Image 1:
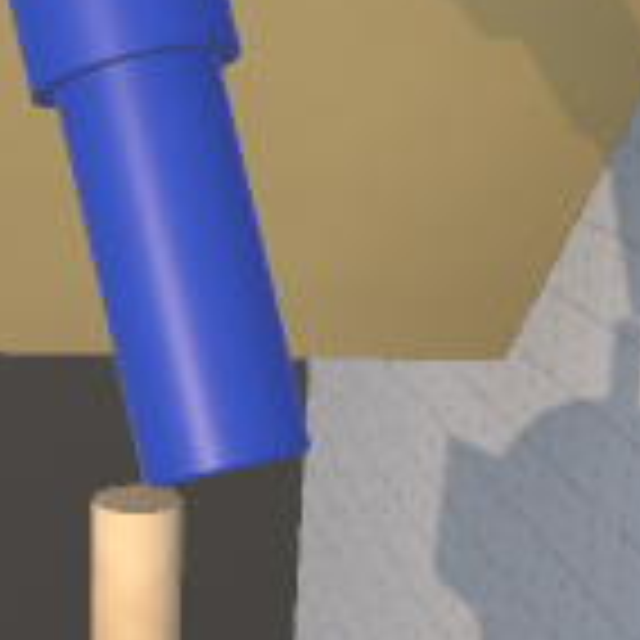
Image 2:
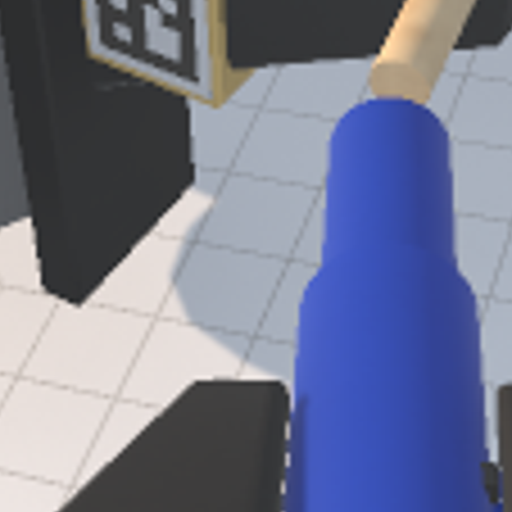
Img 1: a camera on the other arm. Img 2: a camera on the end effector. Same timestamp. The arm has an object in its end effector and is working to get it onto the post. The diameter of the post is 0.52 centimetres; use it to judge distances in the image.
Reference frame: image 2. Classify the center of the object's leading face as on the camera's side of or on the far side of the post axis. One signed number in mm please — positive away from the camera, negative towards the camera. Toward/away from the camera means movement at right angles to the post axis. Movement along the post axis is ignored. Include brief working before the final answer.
Image 2: leading end at (389,148), post at (399,86)
Image 1: leading end at (229,470), post at (137,499)
Let g be the gap along the axis, d the offset away from image 2's camera, and s the offset to the right in image 2
s ≈ 1.5 mm
In image 2 it looks 4.9 mm out along the axis: 0.7 g + 0.71 d - 0.01 s = 4.9
In image 1 it looks 1.7 mm out along the axis: 0.95 g - 0.1 d + 0.31 s = 1.7
Solving: g = 1.8 mm, d = 5.1 mm
Answer: 5.1
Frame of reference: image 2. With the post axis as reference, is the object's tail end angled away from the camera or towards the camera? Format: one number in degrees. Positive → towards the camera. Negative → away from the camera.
19
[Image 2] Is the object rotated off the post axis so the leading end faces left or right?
Left
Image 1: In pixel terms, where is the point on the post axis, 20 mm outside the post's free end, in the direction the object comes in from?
(140,155)
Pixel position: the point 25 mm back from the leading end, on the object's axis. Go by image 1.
(130,52)
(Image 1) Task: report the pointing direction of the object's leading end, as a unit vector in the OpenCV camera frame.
[0.23, 0.97, -0.05]
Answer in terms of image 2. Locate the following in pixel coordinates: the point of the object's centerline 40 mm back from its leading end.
(387,475)
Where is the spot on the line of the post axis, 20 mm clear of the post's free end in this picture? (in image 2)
(313,260)
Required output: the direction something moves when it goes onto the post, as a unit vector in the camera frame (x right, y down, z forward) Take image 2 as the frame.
[0.34, -0.61, 0.72]
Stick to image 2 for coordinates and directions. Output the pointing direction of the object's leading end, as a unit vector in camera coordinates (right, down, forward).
[0.04, -0.44, 0.90]
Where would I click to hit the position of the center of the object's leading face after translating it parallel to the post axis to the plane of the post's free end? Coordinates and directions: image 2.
(396,133)
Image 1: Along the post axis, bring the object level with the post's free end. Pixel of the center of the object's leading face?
(228,500)
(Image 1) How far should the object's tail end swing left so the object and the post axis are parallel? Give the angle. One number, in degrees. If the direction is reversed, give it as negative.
-14
